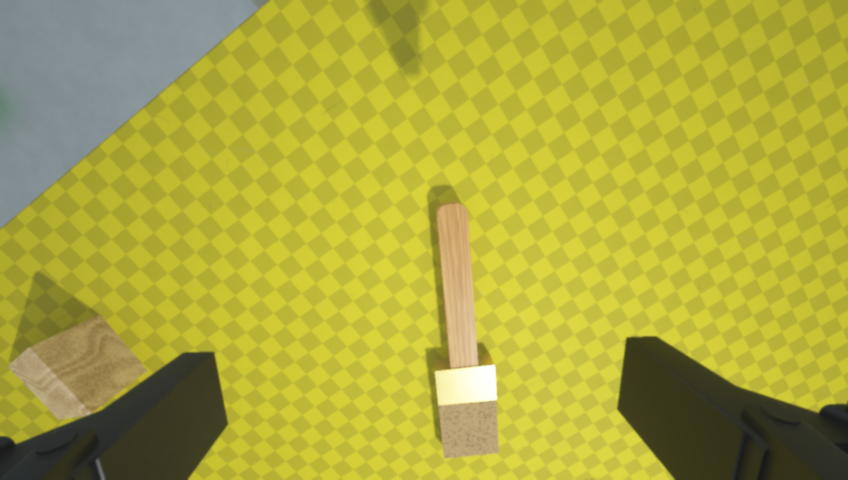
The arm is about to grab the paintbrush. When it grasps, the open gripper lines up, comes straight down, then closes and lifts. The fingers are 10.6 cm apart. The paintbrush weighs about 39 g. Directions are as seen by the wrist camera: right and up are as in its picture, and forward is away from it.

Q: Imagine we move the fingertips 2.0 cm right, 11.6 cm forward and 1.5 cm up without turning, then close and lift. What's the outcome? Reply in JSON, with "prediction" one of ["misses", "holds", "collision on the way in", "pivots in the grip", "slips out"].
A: {"prediction": "holds"}

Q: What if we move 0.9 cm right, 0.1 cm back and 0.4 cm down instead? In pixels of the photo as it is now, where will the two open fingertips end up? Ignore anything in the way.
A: (254, 406) and (656, 391)

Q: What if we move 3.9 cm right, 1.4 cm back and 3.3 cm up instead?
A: (358, 268) and (834, 254)

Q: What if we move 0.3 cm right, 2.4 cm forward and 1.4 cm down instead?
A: (276, 397) and (587, 386)

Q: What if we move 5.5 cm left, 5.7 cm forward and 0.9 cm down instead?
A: (179, 349) and (419, 341)

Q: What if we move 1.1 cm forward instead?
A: (245, 371) and (598, 358)

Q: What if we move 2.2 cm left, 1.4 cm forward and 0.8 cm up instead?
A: (178, 341) and (521, 330)

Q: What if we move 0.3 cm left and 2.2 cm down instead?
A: (211, 472) and (610, 456)

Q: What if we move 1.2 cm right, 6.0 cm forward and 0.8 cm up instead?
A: (333, 308) and (566, 301)
